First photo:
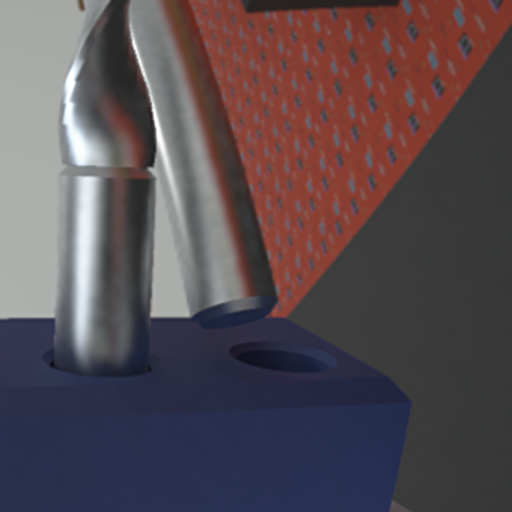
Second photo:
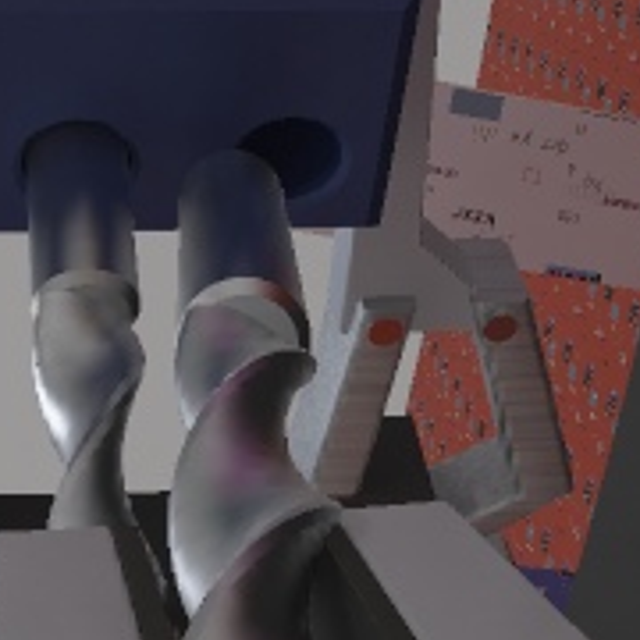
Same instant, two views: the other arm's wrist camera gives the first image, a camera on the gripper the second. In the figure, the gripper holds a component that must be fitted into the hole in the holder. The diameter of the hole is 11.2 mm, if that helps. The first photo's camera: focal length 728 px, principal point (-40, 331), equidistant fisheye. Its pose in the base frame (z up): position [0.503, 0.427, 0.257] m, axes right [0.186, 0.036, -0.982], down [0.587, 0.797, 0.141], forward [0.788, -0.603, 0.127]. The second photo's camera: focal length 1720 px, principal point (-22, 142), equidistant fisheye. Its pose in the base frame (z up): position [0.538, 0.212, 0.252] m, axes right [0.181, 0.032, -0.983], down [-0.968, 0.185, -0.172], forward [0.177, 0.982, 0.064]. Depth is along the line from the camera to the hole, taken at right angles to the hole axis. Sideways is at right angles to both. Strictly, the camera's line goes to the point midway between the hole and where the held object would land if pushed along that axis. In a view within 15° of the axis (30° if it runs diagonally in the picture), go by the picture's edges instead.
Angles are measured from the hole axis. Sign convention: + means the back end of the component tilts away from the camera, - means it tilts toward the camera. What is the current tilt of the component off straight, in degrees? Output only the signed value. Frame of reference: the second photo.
-29.4
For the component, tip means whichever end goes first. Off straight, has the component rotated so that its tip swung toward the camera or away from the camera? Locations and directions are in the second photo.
Away from the camera
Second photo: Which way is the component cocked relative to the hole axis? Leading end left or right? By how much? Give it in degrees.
0.3° right
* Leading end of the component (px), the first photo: (236, 319)
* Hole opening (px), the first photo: (283, 356)
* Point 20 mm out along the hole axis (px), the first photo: (296, 180)
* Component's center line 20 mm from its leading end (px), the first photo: (196, 157)
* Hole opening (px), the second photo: (289, 164)
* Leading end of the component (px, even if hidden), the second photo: (231, 197)
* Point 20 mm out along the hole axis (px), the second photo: (317, 306)
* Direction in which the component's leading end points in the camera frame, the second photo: [0.12, -0.21, 0.97]
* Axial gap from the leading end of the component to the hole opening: 0.0044 m
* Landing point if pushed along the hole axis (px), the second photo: (226, 167)
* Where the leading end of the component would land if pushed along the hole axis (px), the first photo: (233, 357)
